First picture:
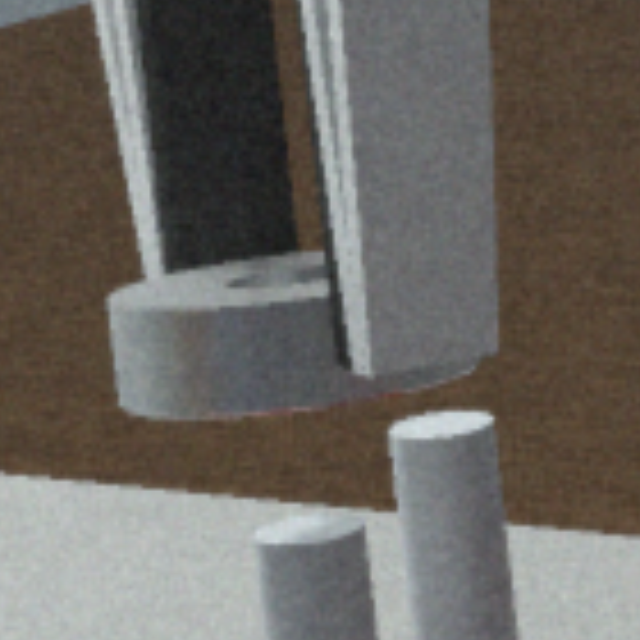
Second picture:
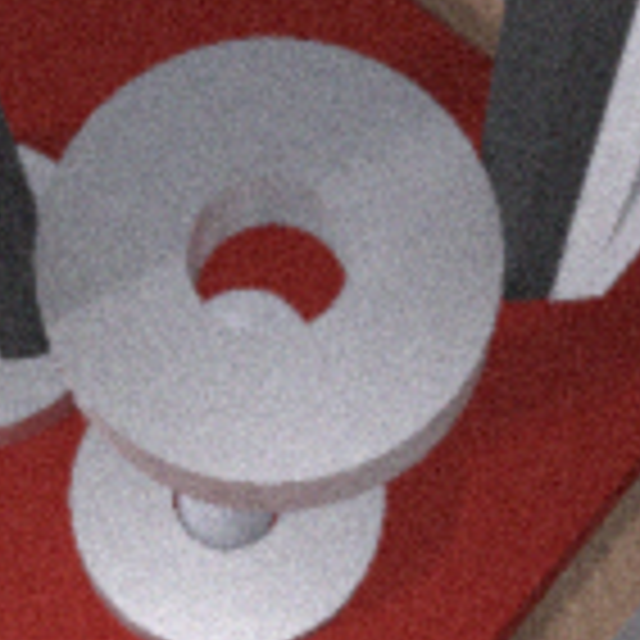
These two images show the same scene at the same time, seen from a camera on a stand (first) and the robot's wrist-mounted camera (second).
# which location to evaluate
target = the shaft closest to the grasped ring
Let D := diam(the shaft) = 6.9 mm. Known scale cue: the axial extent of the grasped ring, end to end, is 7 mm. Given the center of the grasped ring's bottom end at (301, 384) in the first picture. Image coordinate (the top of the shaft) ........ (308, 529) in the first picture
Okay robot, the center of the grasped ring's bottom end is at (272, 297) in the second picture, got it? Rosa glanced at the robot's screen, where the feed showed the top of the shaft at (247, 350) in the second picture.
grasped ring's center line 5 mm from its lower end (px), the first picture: (292, 302)
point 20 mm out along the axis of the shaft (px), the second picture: (262, 236)
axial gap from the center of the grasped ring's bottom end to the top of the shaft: 9.1 mm
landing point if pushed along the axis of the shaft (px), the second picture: (264, 345)
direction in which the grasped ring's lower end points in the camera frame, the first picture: [0.11, 0.99, 0.01]
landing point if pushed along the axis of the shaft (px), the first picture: (318, 531)
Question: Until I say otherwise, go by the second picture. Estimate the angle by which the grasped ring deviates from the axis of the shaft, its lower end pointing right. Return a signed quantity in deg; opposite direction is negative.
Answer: 4
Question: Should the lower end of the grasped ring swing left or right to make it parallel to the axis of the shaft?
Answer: left
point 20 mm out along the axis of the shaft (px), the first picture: (270, 208)
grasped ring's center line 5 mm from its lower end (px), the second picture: (269, 265)
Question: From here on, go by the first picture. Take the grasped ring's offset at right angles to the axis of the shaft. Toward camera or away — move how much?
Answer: 0.8 mm away from the camera.
